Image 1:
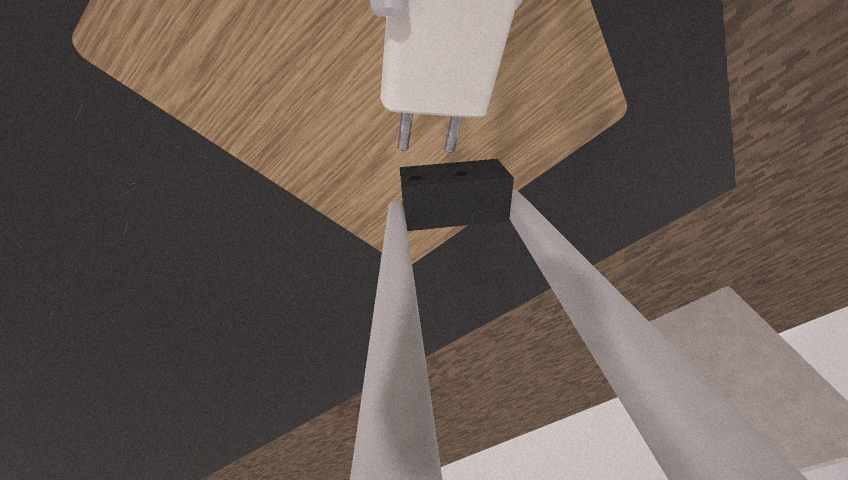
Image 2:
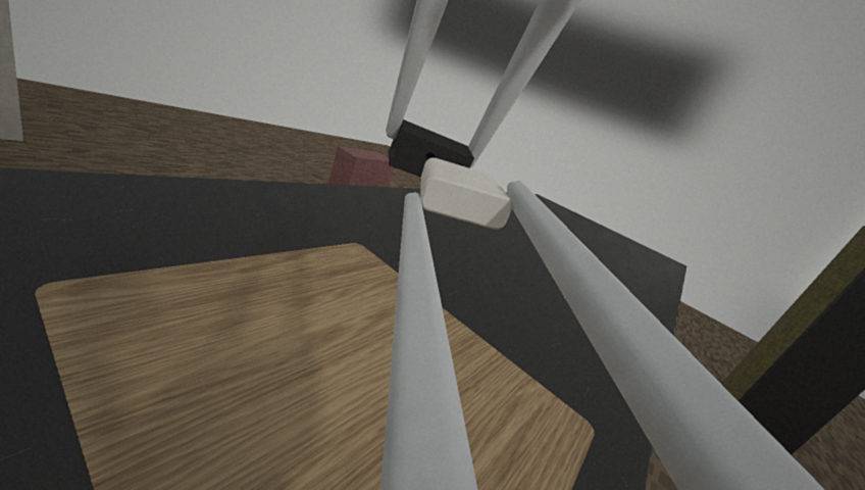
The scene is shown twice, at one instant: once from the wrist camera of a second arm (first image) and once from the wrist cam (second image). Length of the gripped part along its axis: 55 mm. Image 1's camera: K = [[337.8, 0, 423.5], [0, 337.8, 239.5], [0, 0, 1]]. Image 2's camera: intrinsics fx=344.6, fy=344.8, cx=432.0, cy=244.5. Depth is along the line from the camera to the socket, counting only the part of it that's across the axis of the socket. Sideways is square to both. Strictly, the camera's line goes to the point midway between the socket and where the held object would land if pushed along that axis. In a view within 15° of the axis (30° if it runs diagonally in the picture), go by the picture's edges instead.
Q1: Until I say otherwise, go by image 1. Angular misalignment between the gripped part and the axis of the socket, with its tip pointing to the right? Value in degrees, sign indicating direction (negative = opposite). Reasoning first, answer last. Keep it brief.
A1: Tip at (426, 149)
30 mm back along its center line: (440, 68)
If it were straight, that would be at (422, 64)
The difference has a component of 17.8 px to the right
At about 2.93 px/mm, that's 17.8 / 2.93 = 6.1 mm
Its tail end leans asin(6.1 / 30) = 12° that way, so its tip points to the left
Answer: -12
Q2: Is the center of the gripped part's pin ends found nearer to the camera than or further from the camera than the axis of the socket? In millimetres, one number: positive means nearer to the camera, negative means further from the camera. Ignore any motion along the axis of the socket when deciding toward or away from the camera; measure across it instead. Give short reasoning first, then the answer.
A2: Image 1: tip at (426, 149), socket at (438, 175)
Image 2: tip at (456, 172), socket at (445, 162)
Let g be the gap along the axis, d the offset away from image 1's camera, and s the offset to the right in image 1
s ≈ -4.6 mm
In image 1 it looks 10.2 mm out along the axis: 0.92 g + 0.39 d + 0.01 s = 10.2
In image 2 it looks 3.8 mm across the axis (right is positive): -0.79 d - 0.62 s = 3.8
Solving: g = 11.6 mm, d = -1.2 mm
Answer: +1.2
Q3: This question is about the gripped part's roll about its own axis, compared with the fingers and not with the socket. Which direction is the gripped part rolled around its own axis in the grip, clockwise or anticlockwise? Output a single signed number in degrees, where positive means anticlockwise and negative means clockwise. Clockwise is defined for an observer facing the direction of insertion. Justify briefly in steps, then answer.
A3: Across its tip, its midline runs from (397, 148) to (453, 151)
Square in the fingers, that would run from (401, 154) to (449, 145)
So it's rolled about 22° clockwise
Answer: -22
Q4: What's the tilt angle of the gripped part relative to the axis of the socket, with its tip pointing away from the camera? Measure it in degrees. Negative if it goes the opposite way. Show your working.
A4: If it were straight, the gripped part would be seen about 72° from end-on
It's seen about 65° from end-on
Its tail end leans 72 - 65 = 7° nearer to the camera, so its tip points further from the camera
Answer: +7
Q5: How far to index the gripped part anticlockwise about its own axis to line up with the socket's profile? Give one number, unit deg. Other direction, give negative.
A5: -7
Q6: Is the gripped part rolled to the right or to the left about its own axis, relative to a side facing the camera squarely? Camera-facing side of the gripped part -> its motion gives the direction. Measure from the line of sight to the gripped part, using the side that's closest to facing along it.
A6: right
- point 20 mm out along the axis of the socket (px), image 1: (437, 126)
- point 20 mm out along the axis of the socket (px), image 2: (450, 177)
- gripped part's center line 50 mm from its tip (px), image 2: (465, 200)
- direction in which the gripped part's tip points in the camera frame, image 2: [-0.02, -0.43, 0.90]
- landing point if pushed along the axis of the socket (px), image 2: (452, 163)
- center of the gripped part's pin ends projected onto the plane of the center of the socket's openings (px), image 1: (427, 177)
